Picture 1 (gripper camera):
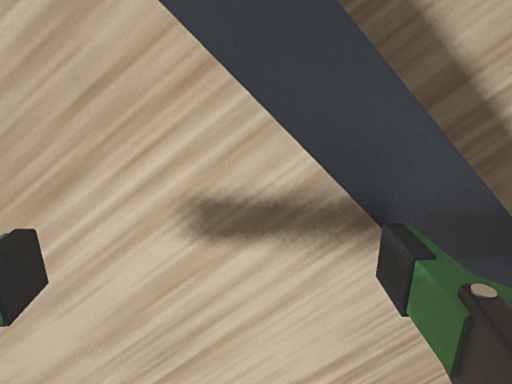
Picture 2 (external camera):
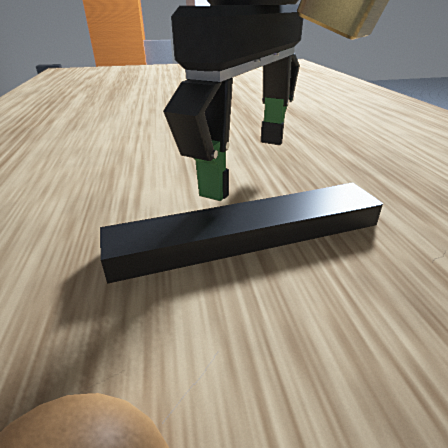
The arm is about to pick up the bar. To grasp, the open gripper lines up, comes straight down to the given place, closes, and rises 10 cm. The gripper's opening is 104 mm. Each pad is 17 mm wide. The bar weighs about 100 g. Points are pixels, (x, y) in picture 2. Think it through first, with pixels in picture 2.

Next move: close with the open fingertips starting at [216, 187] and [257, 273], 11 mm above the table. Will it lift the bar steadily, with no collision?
Way in: clear.
The fingers overlap it by 7 mm from their tips.
Width at the pads: 34 mm
Once gripped, the pads press on it head-on.
Weight: about 100 g
Center of mass: [247, 226], 10 mm horizontally from the middle of where it's gripped
The pads can hold that.
Answer: Yes.
